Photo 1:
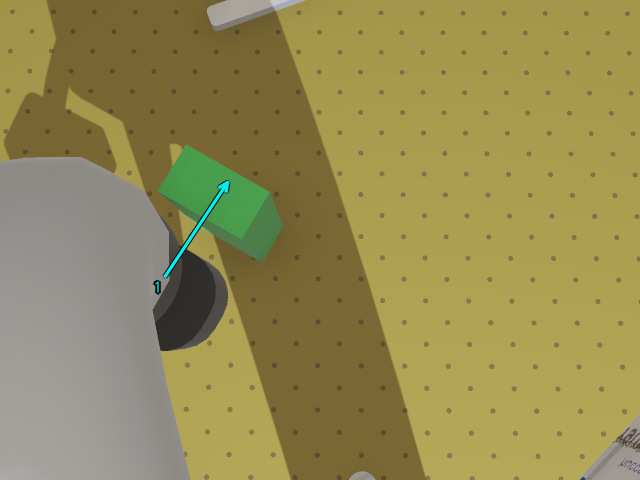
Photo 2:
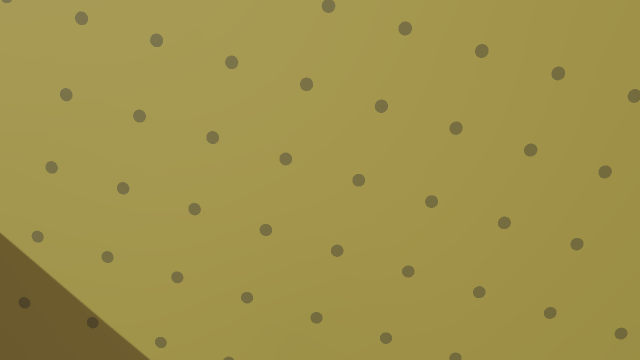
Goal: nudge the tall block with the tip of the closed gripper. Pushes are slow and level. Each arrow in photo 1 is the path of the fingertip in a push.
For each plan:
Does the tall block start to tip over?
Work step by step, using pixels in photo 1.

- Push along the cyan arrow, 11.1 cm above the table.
Center of mass: [229, 211]
Path: [165, 276] to [227, 182]
The push is 11.1 cm up, and the edge of the base is 1.4 cm past the center of mass.
Tipping takes table friction over about 0.1, and most tables have more.
Answer: Yes.
